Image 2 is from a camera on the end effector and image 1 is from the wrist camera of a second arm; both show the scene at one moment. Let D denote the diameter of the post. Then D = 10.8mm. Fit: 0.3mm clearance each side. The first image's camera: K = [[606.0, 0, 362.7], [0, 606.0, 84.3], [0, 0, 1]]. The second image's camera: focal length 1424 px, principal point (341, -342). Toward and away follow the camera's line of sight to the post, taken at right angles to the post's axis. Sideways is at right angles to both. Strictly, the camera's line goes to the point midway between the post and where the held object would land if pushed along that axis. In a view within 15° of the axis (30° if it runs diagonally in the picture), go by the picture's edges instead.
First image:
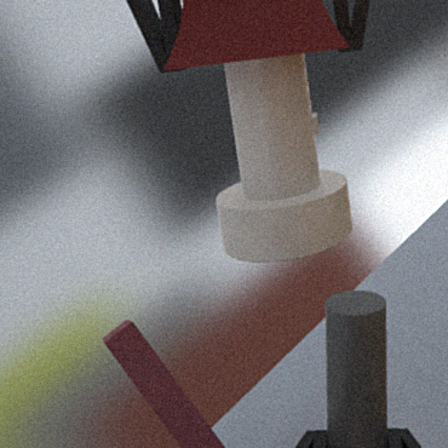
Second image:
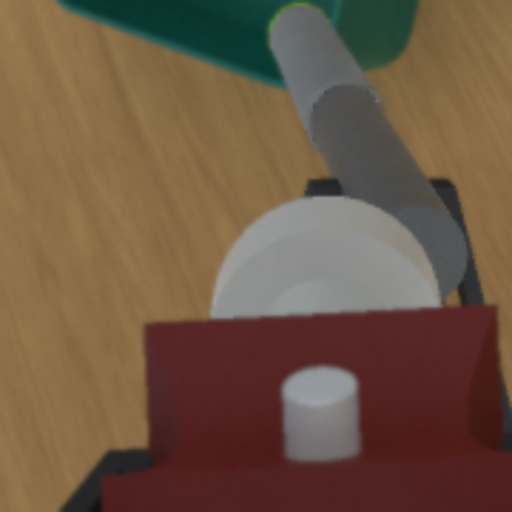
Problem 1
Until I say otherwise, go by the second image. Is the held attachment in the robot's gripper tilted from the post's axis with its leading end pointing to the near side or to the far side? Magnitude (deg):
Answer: near side, 1°
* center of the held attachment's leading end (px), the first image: (289, 236)
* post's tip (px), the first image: (355, 302)
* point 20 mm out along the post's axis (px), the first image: (354, 190)
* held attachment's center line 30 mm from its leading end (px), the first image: (265, 66)
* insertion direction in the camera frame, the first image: [0.01, 1.00, 0.05]
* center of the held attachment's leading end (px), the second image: (326, 308)
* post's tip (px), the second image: (418, 256)
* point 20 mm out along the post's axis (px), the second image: (456, 327)
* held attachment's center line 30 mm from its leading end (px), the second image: (328, 479)
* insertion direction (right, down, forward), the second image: [-0.13, 0.08, 0.99]
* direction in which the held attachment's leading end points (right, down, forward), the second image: [-0.02, 0.01, 1.00]
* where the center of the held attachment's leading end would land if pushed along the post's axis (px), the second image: (313, 266)
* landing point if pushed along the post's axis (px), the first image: (290, 305)
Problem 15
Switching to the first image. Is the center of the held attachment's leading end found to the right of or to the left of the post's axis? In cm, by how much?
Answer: left, 1.2 cm
